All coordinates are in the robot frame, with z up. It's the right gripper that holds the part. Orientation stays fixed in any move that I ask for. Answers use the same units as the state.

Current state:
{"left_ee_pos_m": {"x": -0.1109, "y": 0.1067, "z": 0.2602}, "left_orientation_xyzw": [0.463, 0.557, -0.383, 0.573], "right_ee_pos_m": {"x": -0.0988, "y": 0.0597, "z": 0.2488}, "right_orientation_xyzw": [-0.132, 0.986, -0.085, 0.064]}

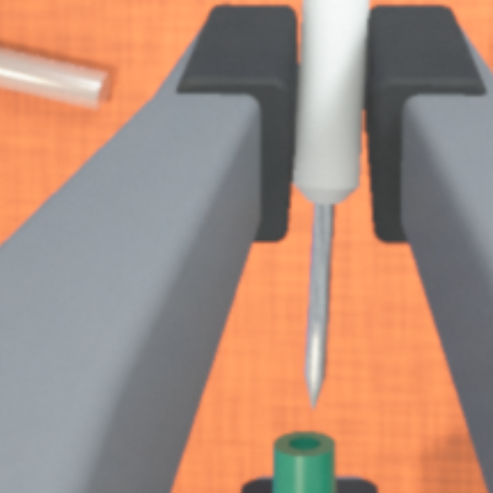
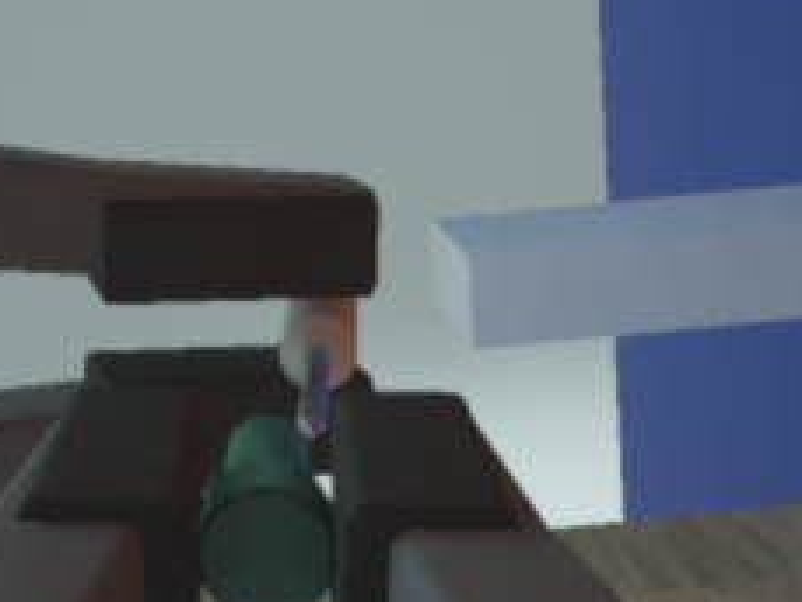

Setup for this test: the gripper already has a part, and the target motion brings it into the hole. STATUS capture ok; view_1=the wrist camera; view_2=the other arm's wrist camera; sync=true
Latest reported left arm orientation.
[0.463, 0.557, -0.383, 0.573]
